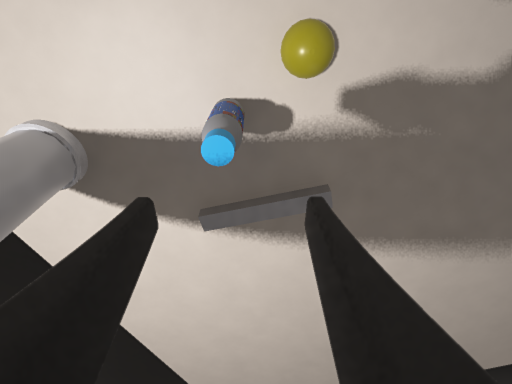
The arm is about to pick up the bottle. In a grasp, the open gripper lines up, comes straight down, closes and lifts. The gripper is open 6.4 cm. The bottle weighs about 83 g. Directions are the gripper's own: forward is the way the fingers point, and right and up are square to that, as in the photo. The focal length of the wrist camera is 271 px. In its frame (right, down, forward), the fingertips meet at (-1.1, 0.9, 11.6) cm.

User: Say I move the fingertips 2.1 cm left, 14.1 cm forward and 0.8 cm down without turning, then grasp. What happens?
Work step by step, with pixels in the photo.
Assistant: Open fingertips: (182, 128) and (254, 128)
Their height above the table: 9.3 cm
Way in: clear.
The fingers overlap it by 2.2 cm from their tips.
Width at the pads: 2.6 cm
Once gripped, the pads press on it about 10° from head-on.
Weight: about 83 g
Center of mass: (224, 127), 0.9 cm horizontally from the middle of where it's gripped
The pads can hold that.
Answer: It's held firmly, and lifts cleanly.
